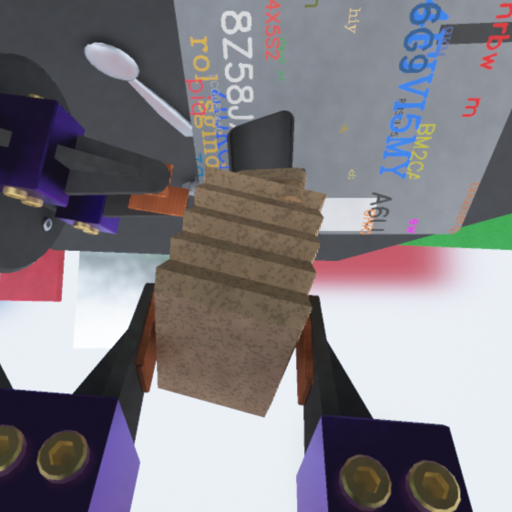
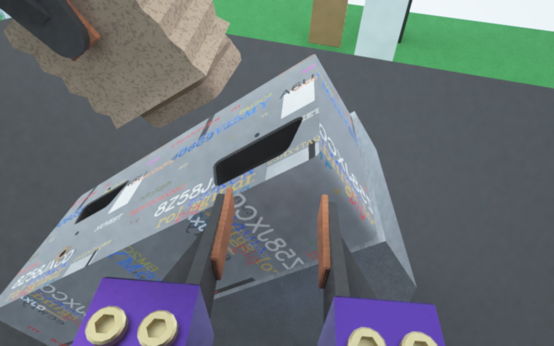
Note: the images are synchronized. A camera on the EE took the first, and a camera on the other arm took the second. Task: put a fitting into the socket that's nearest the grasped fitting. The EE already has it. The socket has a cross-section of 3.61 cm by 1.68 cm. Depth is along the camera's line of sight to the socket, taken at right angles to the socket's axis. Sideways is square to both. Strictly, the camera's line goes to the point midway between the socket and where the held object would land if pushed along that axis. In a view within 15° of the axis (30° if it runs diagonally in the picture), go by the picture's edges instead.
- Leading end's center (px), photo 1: (258, 219)
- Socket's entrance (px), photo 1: (260, 171)
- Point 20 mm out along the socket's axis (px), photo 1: (258, 217)
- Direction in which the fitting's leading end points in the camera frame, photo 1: [0.23, -0.70, 0.68]
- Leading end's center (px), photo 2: (193, 97)
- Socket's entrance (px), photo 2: (252, 154)
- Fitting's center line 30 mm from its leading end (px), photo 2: (105, 9)
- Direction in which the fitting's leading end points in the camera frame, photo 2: [0.56, 0.58, 0.59]
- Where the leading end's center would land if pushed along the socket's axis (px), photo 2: (244, 158)
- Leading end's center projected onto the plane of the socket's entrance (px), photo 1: (261, 160)
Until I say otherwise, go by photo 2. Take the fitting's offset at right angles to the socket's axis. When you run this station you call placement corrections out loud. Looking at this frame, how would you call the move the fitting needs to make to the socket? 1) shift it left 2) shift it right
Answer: 2
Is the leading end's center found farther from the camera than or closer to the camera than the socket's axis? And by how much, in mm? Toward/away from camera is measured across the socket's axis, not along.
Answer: Farther, 2.0 mm
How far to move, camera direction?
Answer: 2.0 mm toward the camera.
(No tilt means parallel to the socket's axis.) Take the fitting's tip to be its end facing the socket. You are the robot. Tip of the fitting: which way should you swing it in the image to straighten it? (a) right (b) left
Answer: b
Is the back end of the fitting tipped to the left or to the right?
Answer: left
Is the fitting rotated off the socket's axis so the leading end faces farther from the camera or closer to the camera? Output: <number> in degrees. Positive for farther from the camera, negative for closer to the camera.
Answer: 8
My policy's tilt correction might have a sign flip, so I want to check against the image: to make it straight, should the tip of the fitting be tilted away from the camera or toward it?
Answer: The tip should be tilted toward the camera.
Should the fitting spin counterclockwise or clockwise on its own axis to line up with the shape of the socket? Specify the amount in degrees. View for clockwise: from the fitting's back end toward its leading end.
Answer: Counterclockwise, 10 deg
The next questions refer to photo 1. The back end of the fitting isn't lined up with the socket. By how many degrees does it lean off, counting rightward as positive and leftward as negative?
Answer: -9°
